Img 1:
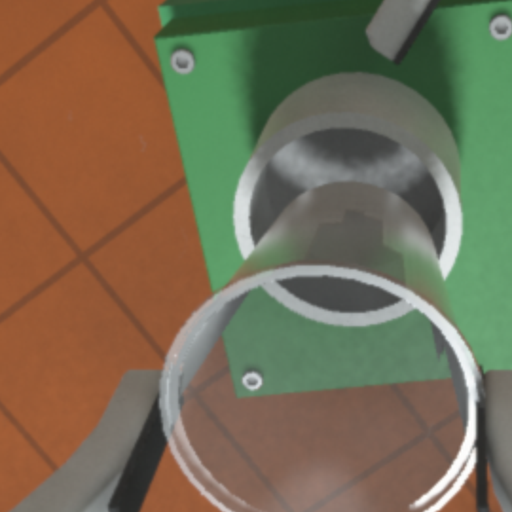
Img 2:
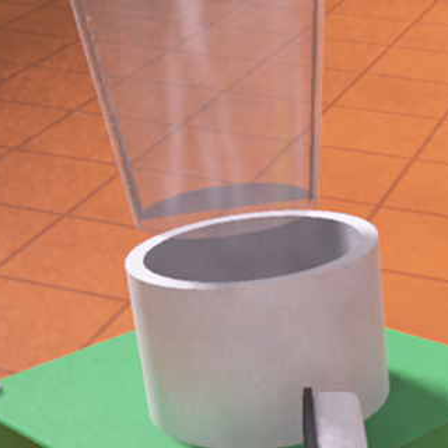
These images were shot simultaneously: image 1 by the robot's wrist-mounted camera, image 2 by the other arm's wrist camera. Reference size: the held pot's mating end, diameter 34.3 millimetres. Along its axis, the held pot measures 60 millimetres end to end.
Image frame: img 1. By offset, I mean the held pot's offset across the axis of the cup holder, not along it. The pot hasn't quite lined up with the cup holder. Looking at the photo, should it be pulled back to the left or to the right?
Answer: It should be pulled back to the left.

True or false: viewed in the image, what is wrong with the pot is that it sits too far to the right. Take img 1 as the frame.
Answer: True

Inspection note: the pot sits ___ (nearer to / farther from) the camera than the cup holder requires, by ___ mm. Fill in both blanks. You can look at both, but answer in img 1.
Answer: Farther from, 5.4 mm

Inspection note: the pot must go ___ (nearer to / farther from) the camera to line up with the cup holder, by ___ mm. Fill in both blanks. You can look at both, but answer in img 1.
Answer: Nearer to, 5.4 mm
